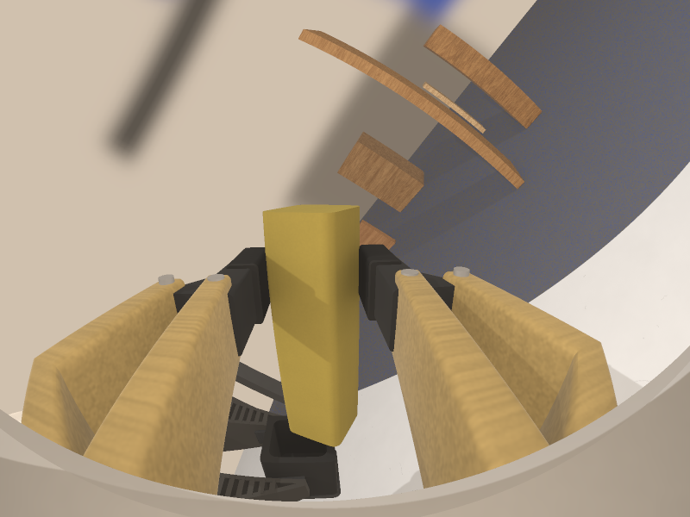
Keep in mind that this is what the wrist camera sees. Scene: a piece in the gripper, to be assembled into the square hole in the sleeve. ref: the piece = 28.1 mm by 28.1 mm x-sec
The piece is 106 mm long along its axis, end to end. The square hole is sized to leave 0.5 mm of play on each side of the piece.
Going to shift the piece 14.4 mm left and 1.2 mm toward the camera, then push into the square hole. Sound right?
Not yet. Tilt the piece's back end 6° away from the camera, pivoting on its tip. Turn it 28° counterclockwise, as seen from its back end. Then make that move, and slide it straight in.

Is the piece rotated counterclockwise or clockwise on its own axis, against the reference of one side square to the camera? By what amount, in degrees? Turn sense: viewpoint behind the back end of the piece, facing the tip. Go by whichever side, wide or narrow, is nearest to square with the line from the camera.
Clockwise, 29°

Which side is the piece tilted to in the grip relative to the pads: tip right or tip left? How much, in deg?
Right, 1°

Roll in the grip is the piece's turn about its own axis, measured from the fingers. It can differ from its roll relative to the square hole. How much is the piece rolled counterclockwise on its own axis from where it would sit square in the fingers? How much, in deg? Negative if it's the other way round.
-28

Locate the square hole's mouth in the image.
[298, 437]

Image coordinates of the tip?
[324, 421]

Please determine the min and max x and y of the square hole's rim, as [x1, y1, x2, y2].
[268, 419, 327, 456]

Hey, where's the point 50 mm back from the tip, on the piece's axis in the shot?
[318, 342]

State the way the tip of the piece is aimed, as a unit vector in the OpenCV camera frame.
[0.02, 0.97, 0.25]

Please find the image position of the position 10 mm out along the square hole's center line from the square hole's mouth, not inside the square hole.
[296, 424]

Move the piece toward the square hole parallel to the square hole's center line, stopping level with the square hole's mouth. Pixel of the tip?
[325, 433]

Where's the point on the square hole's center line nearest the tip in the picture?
[296, 424]

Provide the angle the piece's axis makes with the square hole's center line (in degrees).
6°
